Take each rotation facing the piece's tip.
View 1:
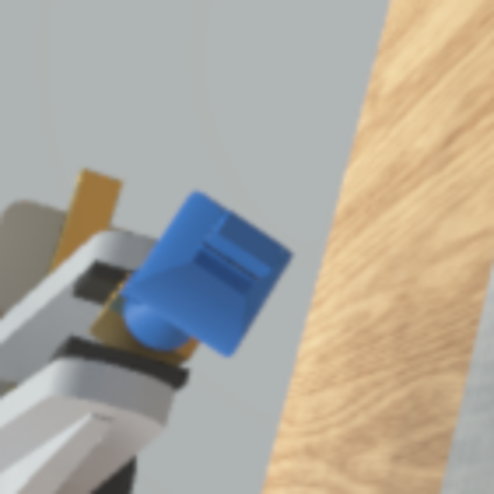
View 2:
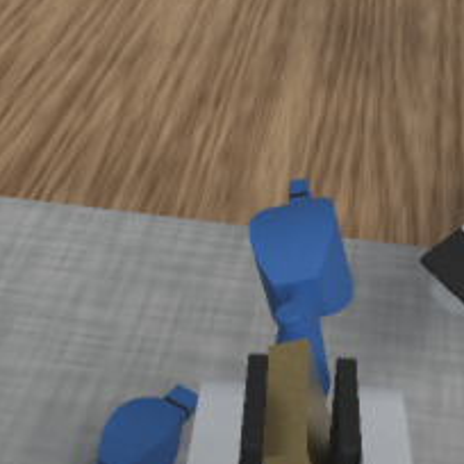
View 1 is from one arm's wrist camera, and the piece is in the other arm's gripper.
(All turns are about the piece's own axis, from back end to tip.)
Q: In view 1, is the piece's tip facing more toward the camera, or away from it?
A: Toward

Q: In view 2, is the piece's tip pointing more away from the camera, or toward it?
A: Away

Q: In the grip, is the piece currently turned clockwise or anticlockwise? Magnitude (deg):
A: Clockwise, 16 degrees

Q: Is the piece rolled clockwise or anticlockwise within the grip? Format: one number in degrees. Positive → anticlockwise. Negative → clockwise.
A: -16
